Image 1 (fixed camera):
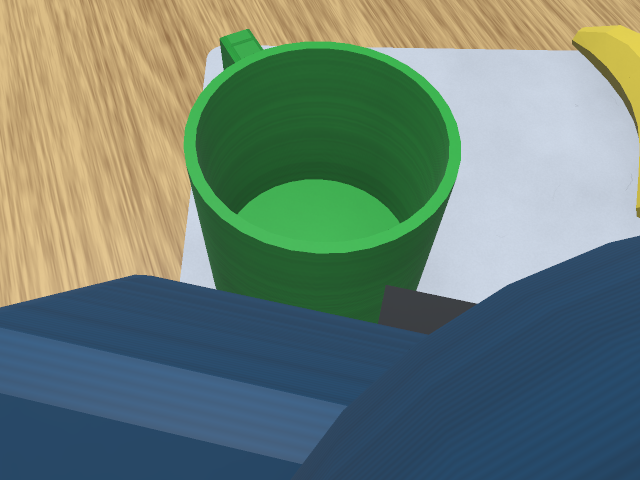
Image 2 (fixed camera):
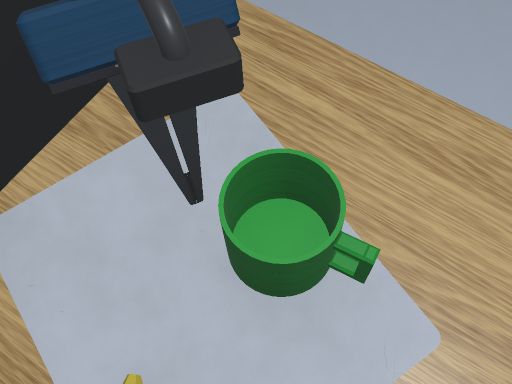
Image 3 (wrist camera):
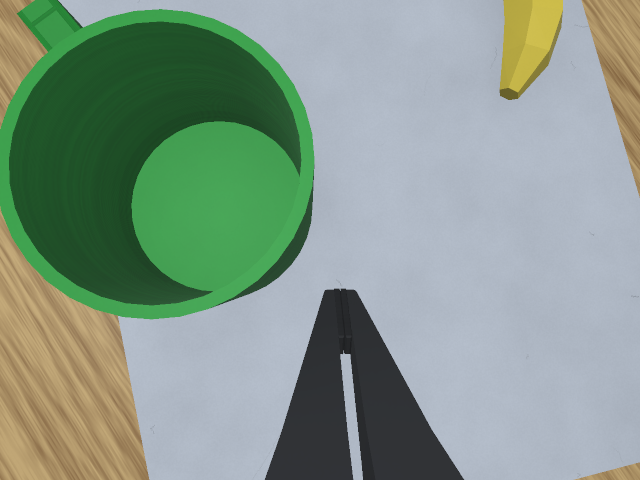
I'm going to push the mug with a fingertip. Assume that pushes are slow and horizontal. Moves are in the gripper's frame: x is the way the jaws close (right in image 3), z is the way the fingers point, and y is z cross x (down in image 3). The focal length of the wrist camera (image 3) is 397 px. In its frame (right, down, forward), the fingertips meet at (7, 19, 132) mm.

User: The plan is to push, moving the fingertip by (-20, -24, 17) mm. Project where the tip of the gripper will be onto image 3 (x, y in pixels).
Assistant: (278, 207)

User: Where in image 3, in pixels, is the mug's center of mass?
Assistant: (192, 181)

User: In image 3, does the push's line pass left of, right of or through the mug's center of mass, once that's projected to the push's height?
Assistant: Right of it

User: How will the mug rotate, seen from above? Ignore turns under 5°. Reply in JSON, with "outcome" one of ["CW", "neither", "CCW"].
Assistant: {"outcome": "CCW"}

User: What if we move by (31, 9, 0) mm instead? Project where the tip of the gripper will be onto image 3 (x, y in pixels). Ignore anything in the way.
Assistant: (426, 316)

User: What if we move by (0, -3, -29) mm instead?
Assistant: (347, 356)

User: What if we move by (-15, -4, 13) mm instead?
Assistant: (296, 263)
